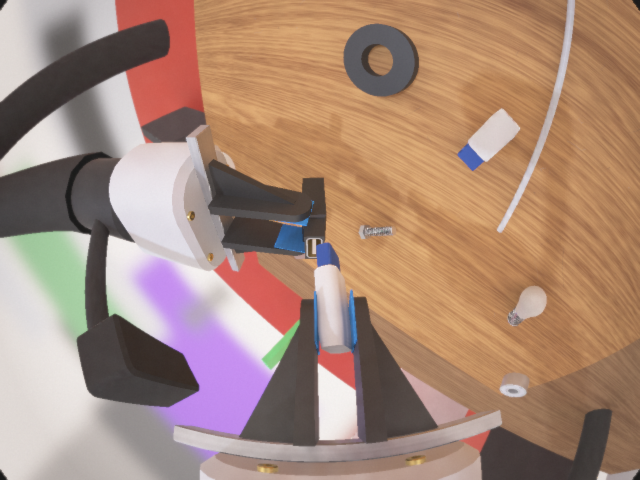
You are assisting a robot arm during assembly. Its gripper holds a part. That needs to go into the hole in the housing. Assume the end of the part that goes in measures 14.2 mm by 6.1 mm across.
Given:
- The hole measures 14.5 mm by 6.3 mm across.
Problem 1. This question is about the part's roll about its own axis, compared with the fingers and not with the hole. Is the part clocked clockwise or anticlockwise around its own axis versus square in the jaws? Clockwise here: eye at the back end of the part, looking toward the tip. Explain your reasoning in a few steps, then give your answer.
Across its tip, its midline runs from [321, 254] to [334, 250]
Square in the fingers, that would run from [320, 252] to [335, 251]
So it's rolled about 18° anticlockwise
Final answer: anticlockwise
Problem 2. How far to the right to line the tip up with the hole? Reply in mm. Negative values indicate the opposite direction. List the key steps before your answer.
Tip at [327, 252], hole at [314, 248]
Gap along the axis ≈ 11.7 mm
Pushed straight in, it lands at [326, 231]
Its miss has a component of 12.9 px to the right
Scale that way ≈ 2.13 px/mm
Offset = 12.9 / 2.13 = 6.1 mm
Final answer: -6.1
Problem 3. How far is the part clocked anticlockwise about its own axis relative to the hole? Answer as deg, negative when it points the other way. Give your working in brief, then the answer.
Across its tip, its midline runs from [321, 254] to [334, 250]
Matched to the hole, that would run from [320, 252] to [335, 252]
So it's rolled about 22° anticlockwise
Final answer: 22
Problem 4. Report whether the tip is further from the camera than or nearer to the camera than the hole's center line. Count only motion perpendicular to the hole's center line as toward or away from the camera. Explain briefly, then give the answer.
Tip at [327, 252], hole at [314, 248]
Gap along the axis ≈ 11.7 mm
Pushed straight in, it lands at [326, 231]
Its miss has a component of 16.2 px nearer to the camera
Scale that way ≈ 1.36 px/mm
Offset = 16.2 / 1.36 = 11.9 mm
Final answer: nearer
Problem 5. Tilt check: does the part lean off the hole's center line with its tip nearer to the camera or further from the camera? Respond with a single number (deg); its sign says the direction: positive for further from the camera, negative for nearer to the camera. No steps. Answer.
-2
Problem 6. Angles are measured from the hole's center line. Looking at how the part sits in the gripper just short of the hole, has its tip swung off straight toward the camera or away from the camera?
Its tip has swung 2° toward the camera.
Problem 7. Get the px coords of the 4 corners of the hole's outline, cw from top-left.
[307, 238], [321, 238], [320, 257], [308, 257]
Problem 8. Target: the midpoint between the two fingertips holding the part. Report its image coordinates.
[333, 301]
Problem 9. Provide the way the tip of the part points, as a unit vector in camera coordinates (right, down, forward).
[-0.06, -0.79, 0.61]
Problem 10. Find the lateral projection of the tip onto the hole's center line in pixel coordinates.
[314, 268]
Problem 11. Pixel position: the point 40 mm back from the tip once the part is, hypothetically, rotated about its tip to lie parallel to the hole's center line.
[333, 346]
